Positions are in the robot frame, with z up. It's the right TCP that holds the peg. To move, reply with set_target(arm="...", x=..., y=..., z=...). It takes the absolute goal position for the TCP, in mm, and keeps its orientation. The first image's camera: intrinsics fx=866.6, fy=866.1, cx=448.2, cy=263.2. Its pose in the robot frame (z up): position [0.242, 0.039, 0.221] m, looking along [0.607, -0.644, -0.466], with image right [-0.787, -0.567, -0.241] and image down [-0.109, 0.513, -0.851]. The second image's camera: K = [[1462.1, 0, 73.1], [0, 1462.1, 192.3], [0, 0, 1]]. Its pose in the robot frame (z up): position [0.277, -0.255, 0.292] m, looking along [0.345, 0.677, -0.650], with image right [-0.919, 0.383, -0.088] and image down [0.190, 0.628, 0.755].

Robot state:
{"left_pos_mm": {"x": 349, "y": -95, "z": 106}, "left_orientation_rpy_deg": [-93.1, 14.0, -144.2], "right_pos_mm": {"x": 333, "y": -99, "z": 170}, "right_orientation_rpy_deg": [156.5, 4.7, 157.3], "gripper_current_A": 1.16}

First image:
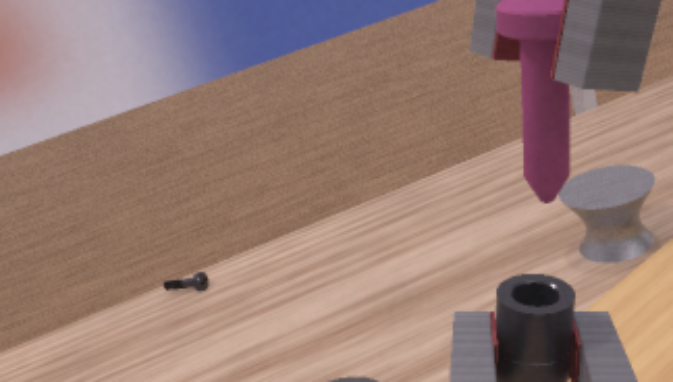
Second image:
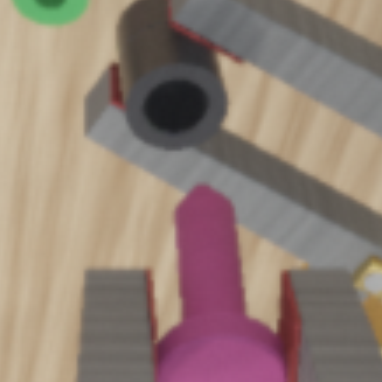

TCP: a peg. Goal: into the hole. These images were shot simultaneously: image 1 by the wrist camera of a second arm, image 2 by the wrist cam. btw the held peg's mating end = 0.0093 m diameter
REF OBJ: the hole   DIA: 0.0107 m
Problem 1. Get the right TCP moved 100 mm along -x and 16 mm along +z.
set_target(arm="right", x=233, y=-99, z=186)
